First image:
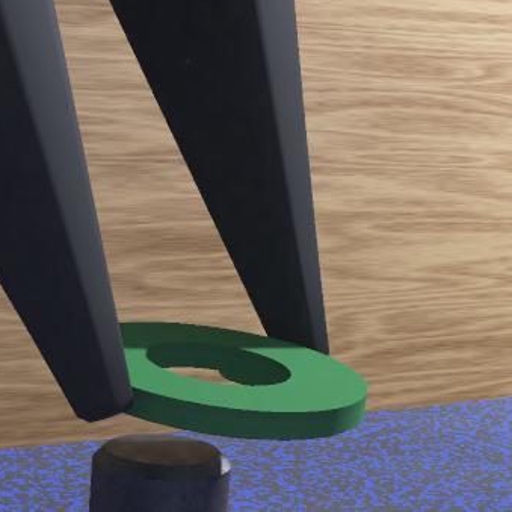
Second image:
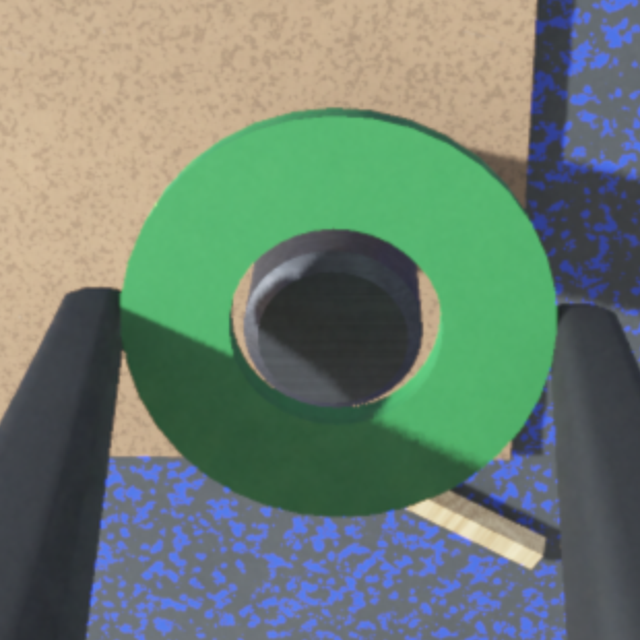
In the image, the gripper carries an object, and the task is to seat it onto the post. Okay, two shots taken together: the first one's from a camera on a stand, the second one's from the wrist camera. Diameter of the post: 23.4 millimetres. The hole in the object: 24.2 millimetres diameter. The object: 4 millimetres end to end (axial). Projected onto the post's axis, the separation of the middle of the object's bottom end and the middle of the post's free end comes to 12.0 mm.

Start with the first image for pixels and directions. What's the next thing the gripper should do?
Swing the object's back end 4 deg left and 3 deg away from the camera, pivoting on its leading end. Move the object 8 mm left and 6 mm away from the camera. Then guide it straight on.
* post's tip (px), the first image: (162, 448)
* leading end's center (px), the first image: (214, 389)
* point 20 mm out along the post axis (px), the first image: (169, 330)
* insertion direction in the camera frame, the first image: [-0.06, 1.00, 0.03]
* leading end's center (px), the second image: (335, 314)
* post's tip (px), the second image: (332, 339)
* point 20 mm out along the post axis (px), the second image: (328, 424)
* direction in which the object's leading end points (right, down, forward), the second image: [0.09, -0.37, 0.93]
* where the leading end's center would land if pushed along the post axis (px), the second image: (337, 269)
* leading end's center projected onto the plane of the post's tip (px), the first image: (209, 462)
